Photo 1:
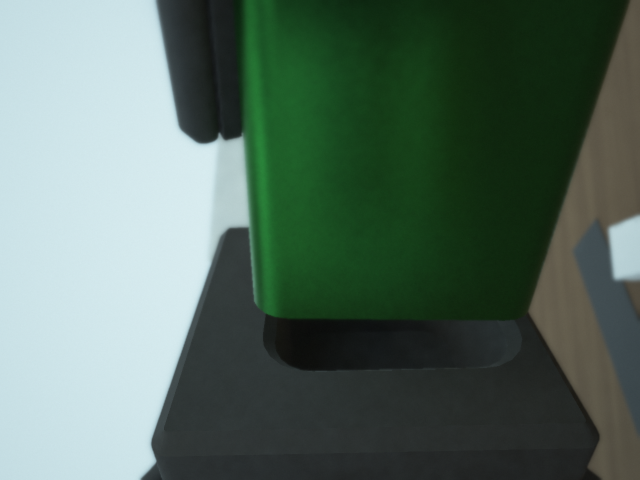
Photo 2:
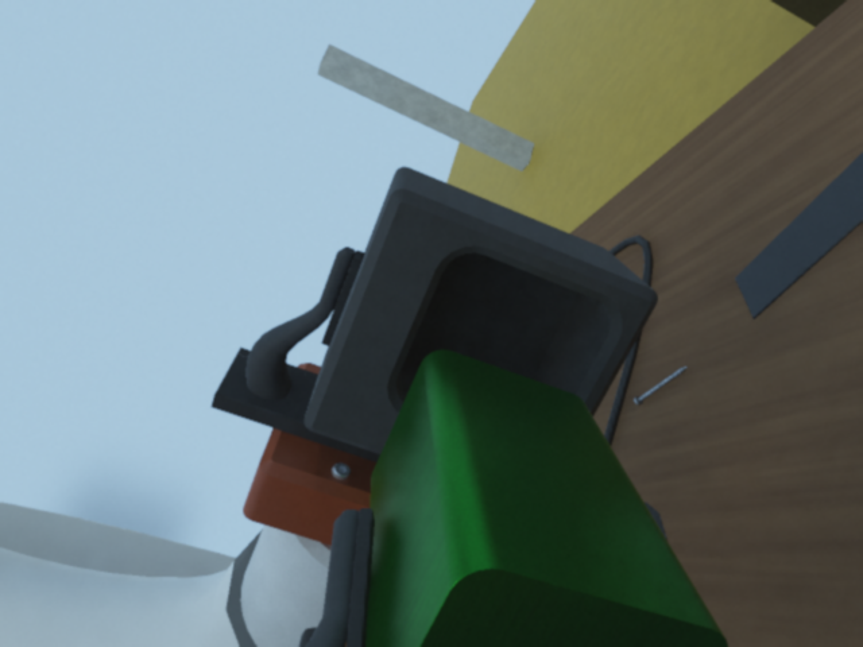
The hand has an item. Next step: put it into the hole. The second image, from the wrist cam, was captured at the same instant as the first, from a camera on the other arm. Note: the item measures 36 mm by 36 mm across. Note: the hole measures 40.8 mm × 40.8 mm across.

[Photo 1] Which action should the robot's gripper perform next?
Tilt the item's tail end 3° left, pivoting on its leading end. Shift the item 13 mm away from the camera. Then slide it straight in.
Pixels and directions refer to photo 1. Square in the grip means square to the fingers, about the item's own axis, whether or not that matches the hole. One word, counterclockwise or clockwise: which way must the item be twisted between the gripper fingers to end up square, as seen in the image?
counterclockwise
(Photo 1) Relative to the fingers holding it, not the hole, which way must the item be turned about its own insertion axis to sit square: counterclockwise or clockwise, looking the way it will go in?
Counterclockwise
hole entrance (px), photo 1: [381, 284]
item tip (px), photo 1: [379, 241]
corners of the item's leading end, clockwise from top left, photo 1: [273, 189], [463, 192], [541, 321], [249, 318]
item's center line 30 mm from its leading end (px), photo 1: [400, 33]
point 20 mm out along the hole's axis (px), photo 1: [385, 194]
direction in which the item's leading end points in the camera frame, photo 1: [-0.01, 0.85, 0.52]
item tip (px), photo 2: [477, 446]
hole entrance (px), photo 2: [503, 359]
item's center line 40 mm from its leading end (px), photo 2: [514, 597]
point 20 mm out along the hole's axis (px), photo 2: [516, 401]
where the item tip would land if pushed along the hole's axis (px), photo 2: [469, 403]
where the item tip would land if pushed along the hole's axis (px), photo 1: [375, 330]
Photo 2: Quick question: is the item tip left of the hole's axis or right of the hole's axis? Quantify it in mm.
left, 10 mm
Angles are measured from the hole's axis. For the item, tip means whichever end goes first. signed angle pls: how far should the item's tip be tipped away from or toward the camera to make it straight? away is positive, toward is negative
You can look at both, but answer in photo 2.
+2°
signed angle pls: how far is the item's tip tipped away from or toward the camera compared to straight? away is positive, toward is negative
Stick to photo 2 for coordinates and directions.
-2°
